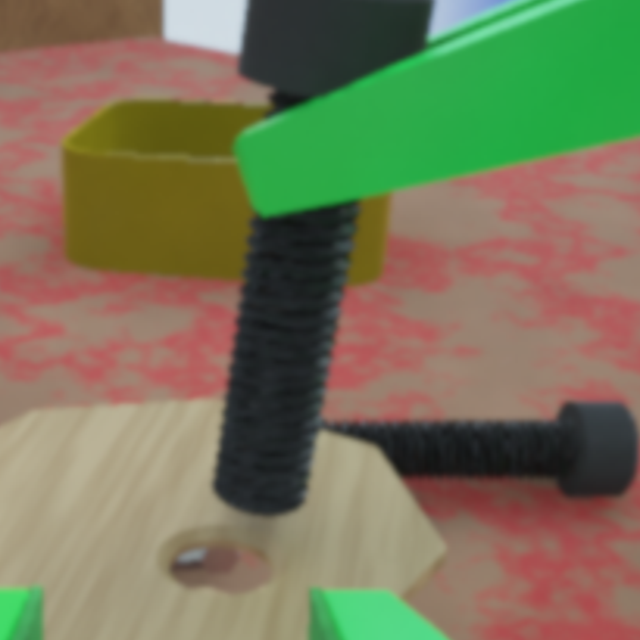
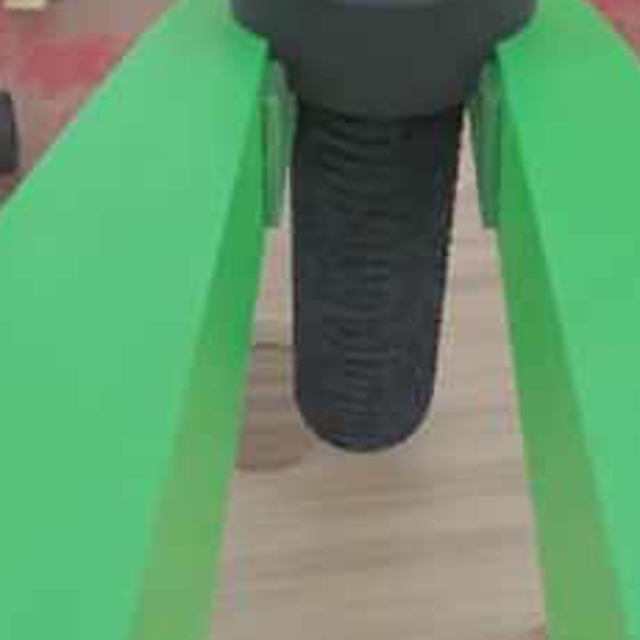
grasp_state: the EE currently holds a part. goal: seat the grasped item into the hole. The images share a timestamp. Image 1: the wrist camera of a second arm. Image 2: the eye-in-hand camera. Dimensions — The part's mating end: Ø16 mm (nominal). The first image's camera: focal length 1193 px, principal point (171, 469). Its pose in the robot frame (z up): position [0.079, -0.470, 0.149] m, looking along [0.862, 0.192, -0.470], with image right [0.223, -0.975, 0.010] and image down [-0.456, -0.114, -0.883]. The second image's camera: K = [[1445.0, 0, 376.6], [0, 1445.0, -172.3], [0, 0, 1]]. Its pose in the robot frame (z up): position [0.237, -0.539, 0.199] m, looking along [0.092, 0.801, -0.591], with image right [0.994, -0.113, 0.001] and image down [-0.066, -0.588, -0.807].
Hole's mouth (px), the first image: (221, 558)
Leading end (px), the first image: (258, 493)
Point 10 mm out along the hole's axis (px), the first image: (223, 503)
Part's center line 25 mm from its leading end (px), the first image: (282, 352)
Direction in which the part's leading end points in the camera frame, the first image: [-0.11, 0.88, 0.47]
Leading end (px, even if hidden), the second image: (363, 387)
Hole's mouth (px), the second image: (262, 397)
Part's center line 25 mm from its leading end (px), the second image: (369, 263)
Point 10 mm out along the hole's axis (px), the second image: (258, 345)
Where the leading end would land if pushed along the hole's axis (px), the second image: (363, 418)
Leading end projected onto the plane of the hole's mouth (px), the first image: (257, 525)

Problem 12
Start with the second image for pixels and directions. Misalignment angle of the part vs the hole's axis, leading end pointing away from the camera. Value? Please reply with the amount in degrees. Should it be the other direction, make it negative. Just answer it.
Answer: 5

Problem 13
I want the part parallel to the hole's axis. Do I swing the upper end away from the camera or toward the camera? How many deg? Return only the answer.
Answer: 5 degrees away

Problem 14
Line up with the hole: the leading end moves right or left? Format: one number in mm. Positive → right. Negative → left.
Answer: -11.4

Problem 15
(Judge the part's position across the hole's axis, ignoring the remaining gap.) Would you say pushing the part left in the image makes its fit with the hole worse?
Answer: No

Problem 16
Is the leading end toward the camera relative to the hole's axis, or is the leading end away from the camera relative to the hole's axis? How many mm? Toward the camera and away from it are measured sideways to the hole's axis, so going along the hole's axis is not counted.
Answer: 3.4 mm toward

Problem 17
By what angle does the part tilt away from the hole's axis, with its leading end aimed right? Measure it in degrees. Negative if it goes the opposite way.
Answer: -1
